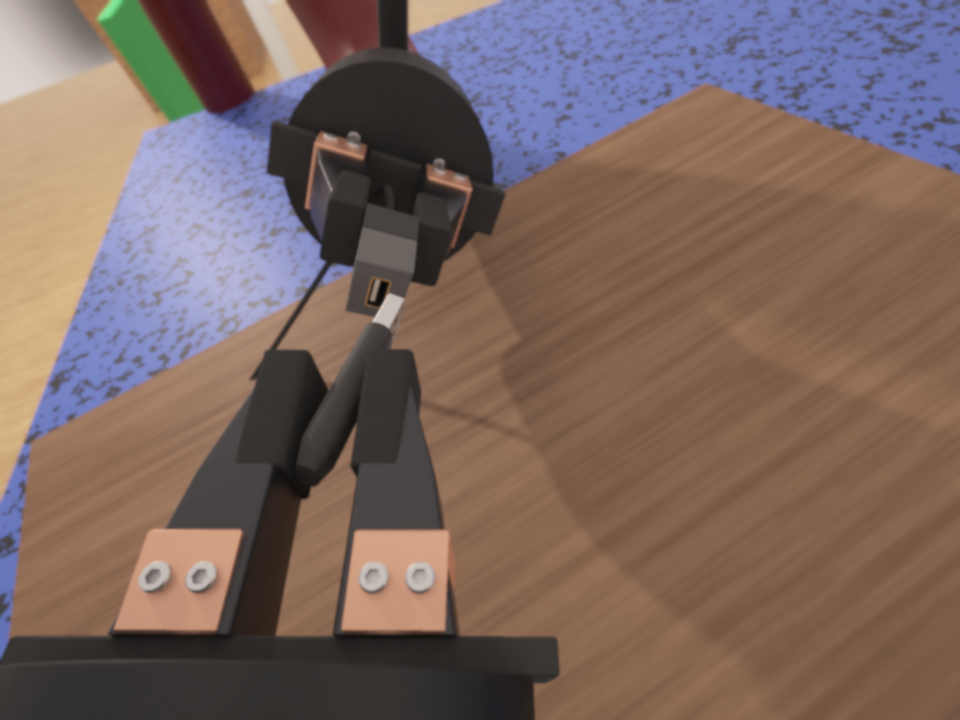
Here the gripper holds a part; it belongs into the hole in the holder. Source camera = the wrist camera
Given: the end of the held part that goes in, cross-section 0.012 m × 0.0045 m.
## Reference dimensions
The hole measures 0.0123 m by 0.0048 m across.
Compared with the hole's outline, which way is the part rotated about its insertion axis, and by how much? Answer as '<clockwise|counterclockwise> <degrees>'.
counterclockwise 6

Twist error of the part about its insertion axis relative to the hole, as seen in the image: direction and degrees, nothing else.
counterclockwise 6°

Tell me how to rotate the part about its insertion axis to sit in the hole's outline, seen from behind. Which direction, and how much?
Clockwise, 6 degrees

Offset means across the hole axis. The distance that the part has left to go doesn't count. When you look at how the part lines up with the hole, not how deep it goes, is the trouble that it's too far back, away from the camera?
No

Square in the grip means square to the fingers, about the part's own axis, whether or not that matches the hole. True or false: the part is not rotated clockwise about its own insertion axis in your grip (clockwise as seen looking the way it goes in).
False

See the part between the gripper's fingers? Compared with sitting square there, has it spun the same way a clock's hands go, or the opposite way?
It has spun the same way as a clock's hands, by 15°.

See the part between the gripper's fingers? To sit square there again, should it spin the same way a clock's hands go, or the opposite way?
It should spin the opposite way to a clock's hands, by 15°.

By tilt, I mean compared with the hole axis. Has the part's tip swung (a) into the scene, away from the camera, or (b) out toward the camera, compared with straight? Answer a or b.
a

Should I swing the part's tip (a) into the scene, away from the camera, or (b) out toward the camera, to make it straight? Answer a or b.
b

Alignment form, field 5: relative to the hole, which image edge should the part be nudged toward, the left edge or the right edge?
Left edge

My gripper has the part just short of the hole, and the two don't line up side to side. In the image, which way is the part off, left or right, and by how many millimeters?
Right, 5.3 mm

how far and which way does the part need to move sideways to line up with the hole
5.3 mm left

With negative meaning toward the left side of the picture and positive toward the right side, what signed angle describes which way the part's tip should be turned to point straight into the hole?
-15°
